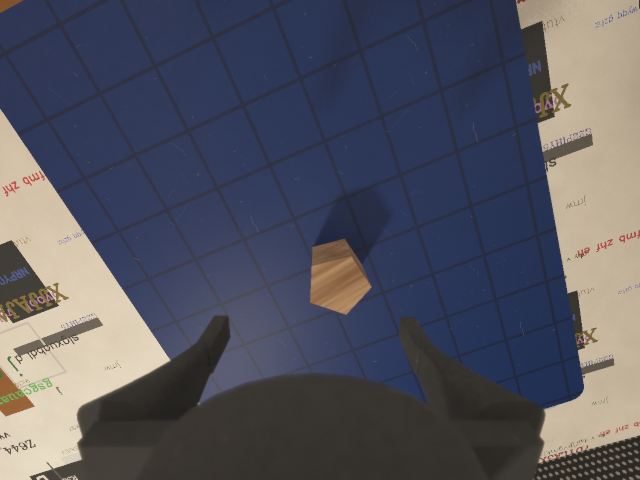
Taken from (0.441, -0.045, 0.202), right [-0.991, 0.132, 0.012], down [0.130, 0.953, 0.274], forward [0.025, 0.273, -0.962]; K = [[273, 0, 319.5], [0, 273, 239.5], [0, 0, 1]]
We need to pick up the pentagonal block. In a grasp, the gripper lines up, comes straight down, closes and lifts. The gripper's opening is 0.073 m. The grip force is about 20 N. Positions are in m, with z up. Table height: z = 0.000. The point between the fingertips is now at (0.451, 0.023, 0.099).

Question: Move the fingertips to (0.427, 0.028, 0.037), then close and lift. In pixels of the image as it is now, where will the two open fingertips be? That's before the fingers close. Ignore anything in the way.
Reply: (297, 274) and (408, 274)

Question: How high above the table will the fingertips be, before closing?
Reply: 0.037 m

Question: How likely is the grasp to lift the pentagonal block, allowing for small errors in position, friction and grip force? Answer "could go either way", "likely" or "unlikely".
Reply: likely
